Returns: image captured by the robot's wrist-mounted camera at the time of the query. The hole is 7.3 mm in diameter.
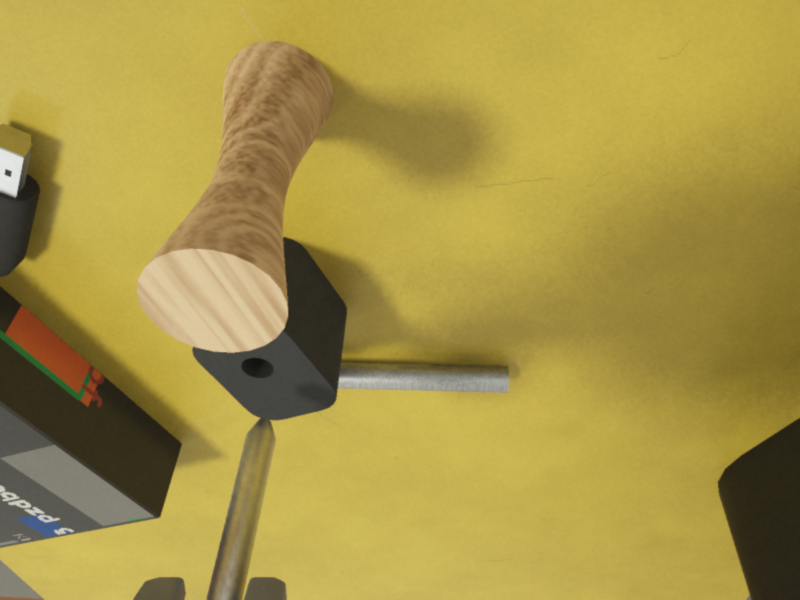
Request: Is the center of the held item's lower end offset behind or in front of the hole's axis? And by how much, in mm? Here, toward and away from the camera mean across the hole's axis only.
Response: 3.1 mm behind

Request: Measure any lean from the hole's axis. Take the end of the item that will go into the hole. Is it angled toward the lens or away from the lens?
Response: Toward the lens

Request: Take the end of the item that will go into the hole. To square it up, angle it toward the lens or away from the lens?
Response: Away from the lens
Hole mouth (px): [257, 368]
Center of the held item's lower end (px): [264, 421]
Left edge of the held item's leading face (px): [258, 420]
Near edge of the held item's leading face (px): [265, 418]
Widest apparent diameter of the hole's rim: 33 px
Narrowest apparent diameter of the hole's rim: 20 px
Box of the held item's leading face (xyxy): [258, 418, 271, 425]
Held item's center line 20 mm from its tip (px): [244, 511]
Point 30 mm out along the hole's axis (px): [229, 490]
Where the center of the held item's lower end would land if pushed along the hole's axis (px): [273, 379]
